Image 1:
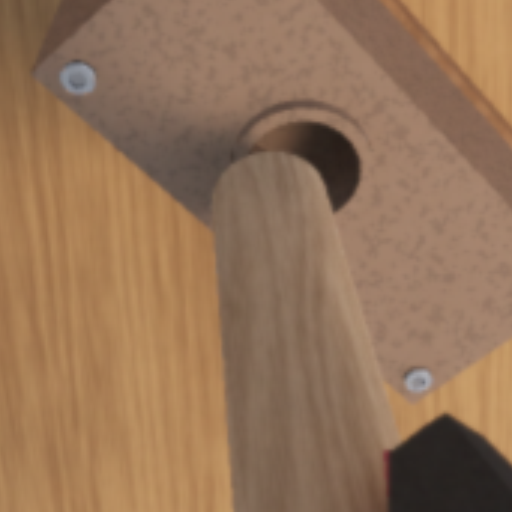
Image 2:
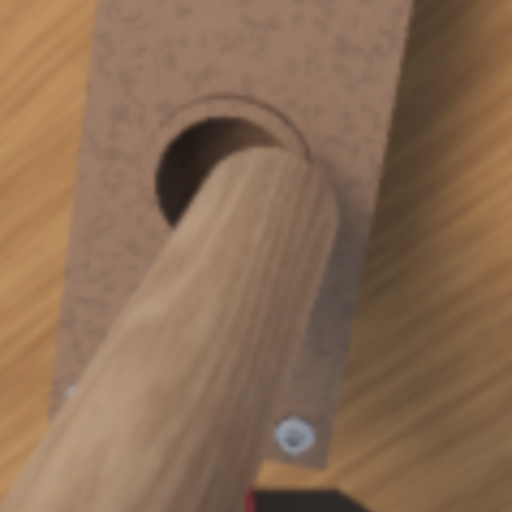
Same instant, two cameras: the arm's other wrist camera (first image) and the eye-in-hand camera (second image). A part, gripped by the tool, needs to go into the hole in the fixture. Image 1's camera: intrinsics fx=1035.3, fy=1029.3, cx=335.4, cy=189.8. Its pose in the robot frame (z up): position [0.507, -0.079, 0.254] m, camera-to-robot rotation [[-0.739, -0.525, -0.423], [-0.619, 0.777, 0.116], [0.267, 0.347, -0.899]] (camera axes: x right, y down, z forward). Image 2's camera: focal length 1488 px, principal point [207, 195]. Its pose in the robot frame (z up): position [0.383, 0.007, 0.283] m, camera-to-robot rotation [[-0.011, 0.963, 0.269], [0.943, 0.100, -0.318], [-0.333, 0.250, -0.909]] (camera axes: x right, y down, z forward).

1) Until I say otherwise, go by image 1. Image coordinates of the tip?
[269, 203]
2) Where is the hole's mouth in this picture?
[302, 172]
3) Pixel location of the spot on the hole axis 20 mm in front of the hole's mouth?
[310, 236]
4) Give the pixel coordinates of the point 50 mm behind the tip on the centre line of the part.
[302, 381]
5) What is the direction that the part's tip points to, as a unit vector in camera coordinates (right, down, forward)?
[-0.14, -0.44, 0.89]
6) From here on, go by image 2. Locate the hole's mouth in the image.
[226, 186]
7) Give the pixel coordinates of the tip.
[267, 215]
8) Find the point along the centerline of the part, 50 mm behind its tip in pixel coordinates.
[196, 366]
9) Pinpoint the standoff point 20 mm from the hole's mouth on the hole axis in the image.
[213, 232]
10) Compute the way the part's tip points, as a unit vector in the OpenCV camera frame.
[0.19, -0.30, 0.93]
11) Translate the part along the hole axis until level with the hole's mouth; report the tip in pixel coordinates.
[269, 204]
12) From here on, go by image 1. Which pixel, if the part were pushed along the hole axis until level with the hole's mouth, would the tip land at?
[268, 188]
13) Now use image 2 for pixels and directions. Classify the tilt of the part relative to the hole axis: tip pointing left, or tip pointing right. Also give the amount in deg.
Right, 5 degrees
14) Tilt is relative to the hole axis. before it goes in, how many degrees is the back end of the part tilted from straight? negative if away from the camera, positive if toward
-2°
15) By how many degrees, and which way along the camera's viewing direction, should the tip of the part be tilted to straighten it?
2° away from the camera
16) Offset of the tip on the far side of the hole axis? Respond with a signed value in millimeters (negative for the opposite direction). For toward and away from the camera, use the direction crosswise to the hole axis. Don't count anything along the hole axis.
1.3
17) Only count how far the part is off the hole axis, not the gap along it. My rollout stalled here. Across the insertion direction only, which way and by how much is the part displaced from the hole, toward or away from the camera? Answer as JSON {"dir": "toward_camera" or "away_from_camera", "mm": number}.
{"dir": "away_from_camera", "mm": 1.3}
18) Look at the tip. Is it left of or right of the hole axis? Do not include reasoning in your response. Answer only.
Right
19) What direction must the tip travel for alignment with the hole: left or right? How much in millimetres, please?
Left, 6.5 mm
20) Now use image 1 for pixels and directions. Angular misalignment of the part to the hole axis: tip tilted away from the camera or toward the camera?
Away
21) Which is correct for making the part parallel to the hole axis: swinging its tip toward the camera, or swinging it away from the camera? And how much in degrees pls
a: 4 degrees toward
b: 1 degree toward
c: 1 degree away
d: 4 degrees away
a
